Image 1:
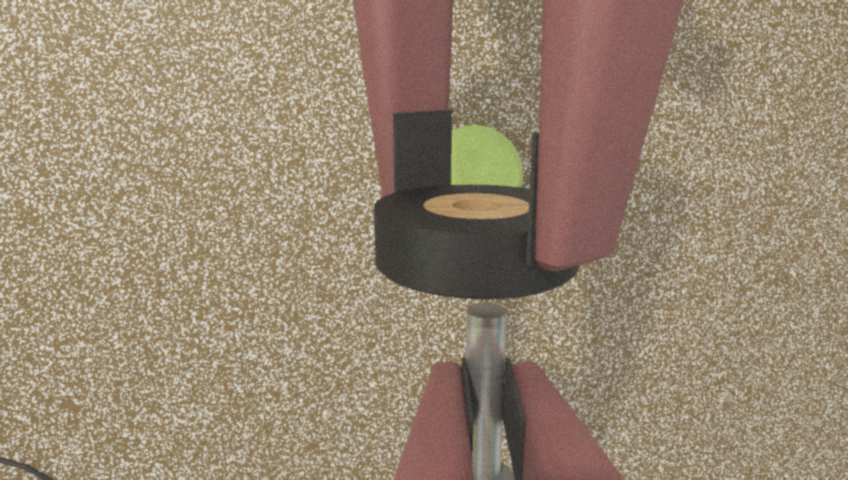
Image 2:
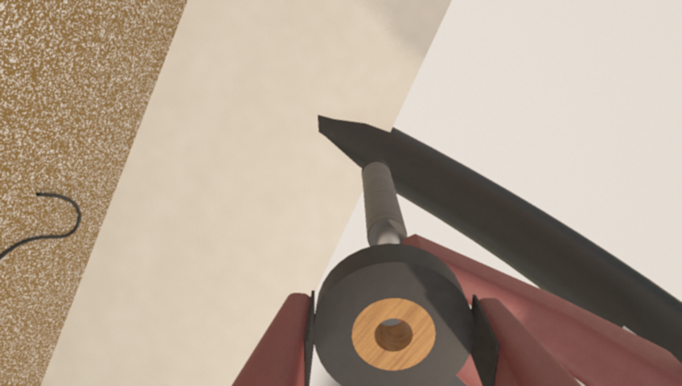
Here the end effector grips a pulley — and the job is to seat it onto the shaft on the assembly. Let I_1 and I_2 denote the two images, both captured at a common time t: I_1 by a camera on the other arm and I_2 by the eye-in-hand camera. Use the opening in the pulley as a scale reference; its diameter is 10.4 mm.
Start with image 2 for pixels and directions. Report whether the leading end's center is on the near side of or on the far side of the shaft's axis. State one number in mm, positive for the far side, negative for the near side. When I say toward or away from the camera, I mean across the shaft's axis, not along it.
0.5

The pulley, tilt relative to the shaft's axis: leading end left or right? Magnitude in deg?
0 deg

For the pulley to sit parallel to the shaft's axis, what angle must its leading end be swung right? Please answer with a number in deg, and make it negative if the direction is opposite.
0
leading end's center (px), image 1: x=475, y=262
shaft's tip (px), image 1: x=486, y=310
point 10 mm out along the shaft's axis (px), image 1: x=487, y=266
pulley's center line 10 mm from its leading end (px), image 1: x=476, y=217
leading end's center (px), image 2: x=390, y=310
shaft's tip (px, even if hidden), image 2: x=396, y=289
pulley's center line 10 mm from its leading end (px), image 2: x=392, y=329
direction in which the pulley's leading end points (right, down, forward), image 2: [0.02, -0.31, 0.95]
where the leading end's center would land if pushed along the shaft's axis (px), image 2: x=387, y=292
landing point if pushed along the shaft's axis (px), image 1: x=474, y=307
